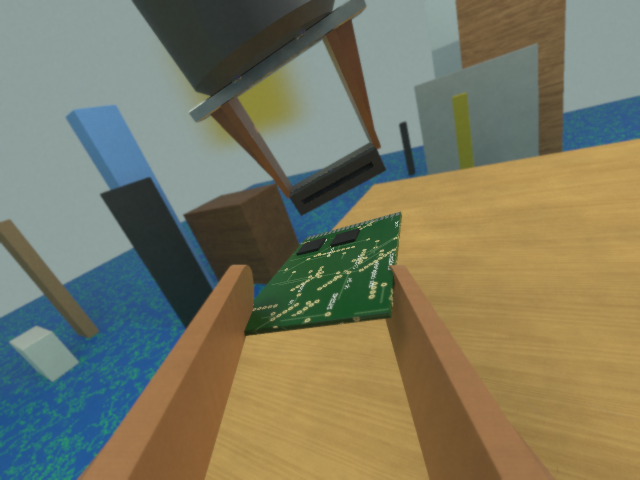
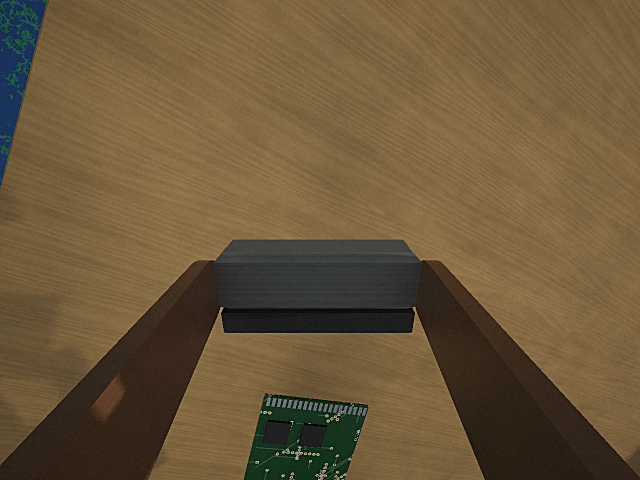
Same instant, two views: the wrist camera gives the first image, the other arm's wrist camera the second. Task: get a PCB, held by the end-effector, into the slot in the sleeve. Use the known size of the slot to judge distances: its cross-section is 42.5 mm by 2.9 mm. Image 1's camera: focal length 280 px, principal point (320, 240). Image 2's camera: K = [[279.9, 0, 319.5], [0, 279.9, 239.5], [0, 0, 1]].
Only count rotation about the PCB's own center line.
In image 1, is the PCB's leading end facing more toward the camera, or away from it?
Away
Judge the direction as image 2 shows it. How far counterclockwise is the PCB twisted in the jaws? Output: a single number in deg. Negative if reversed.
-22
